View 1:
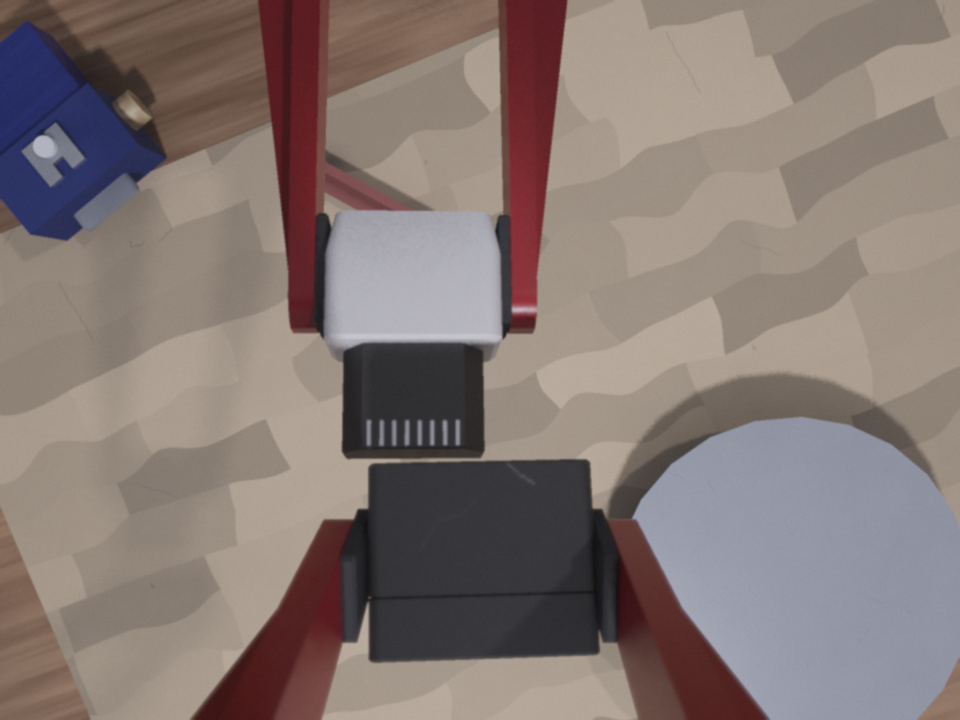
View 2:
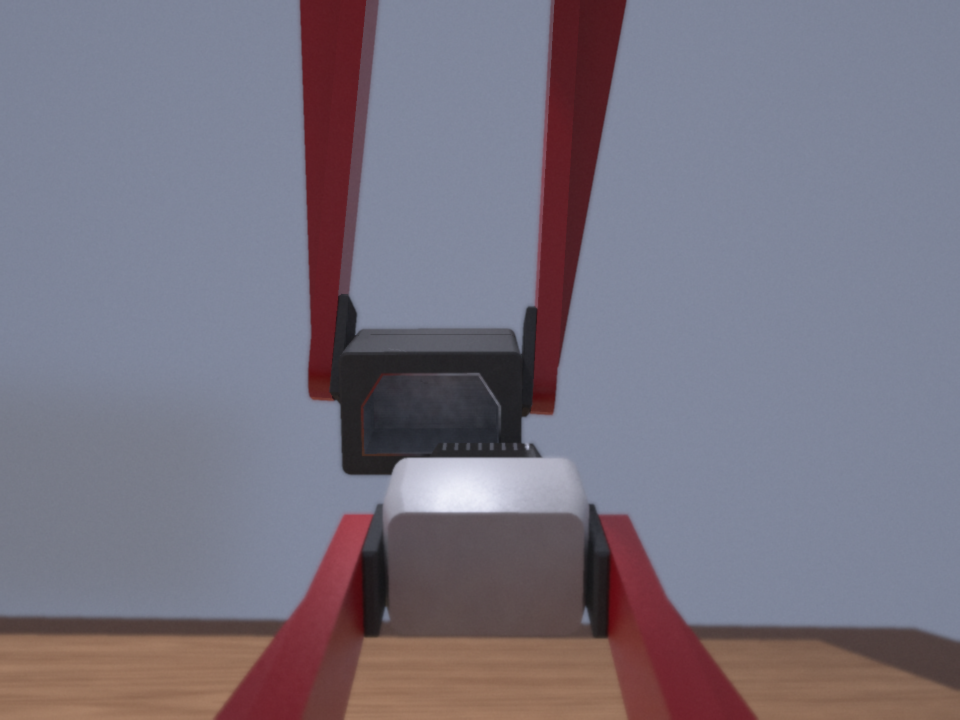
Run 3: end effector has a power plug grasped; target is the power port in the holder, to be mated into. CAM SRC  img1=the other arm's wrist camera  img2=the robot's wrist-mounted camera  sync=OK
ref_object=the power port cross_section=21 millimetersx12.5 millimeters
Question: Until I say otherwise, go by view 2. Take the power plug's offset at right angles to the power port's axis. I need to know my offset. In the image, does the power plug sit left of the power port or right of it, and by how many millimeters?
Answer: Right of it, 9.1 mm

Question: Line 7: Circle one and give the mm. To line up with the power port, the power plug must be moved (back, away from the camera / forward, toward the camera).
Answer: Forward, toward the camera, 9.1 mm

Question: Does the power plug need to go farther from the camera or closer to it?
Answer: Closer to the camera, by 9.1 mm.
